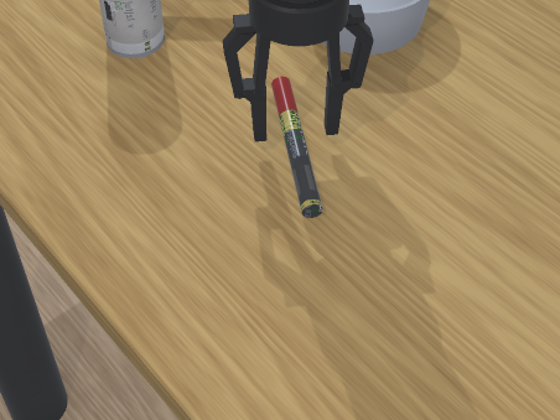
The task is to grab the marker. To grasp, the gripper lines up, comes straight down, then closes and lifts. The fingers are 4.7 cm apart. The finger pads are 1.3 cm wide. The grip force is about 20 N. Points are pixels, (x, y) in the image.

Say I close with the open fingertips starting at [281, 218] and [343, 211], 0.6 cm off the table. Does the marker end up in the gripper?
Yes.
